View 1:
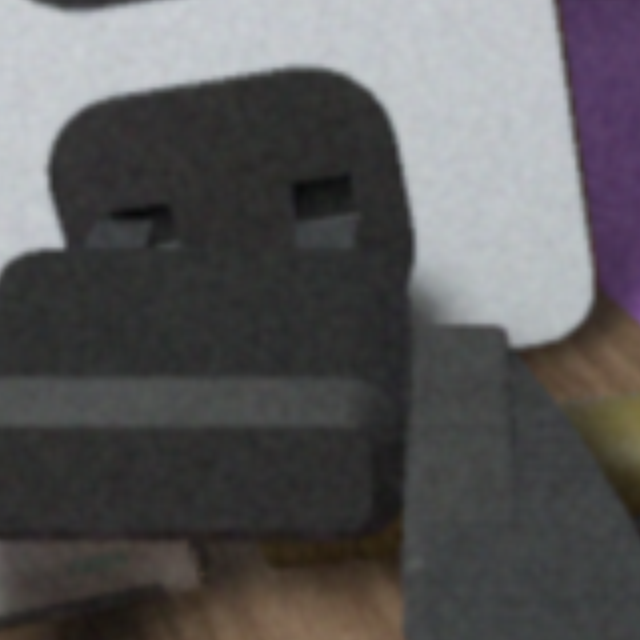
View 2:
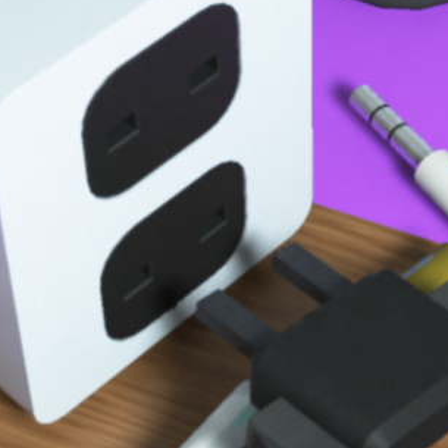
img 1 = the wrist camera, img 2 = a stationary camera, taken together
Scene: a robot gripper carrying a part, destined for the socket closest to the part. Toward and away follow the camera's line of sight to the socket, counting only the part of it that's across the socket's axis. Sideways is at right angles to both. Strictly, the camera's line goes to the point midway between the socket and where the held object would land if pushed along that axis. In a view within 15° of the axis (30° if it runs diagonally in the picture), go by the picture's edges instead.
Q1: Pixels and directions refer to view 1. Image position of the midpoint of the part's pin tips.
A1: (227, 236)
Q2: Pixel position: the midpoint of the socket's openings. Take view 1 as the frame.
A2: (233, 214)
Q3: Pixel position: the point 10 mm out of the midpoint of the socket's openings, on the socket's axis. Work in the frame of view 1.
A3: (225, 247)
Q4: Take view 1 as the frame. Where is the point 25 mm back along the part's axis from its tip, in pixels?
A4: (200, 337)
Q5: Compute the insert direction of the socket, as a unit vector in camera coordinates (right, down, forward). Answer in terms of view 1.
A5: [0.00, -0.46, 0.89]
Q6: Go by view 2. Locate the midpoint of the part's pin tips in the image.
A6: (244, 277)
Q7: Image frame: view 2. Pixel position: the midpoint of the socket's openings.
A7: (176, 251)
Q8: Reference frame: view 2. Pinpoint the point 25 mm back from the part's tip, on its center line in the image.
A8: (335, 345)
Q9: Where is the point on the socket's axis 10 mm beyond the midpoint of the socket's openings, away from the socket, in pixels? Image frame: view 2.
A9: (210, 277)
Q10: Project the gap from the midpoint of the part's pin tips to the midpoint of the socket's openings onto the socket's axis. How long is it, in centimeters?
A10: 1.8 cm
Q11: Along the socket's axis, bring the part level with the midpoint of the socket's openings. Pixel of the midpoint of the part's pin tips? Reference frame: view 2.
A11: (182, 231)
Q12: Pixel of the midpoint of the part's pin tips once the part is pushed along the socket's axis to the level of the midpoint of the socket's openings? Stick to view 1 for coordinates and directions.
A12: (243, 176)
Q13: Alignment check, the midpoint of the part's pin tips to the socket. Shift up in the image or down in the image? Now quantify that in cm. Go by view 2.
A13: 0.4 cm down
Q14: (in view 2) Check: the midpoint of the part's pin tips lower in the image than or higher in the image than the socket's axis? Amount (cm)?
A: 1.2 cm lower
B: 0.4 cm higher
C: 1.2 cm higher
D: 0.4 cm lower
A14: B
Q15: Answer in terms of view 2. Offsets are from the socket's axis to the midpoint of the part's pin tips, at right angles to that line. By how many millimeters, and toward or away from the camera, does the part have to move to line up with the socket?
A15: 3 mm away from the camera.
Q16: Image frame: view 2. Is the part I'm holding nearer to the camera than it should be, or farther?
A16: It's nearer than it should be.
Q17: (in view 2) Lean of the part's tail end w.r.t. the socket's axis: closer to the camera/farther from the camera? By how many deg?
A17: 0°
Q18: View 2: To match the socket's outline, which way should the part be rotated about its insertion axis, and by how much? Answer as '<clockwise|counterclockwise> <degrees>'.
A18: counterclockwise 10
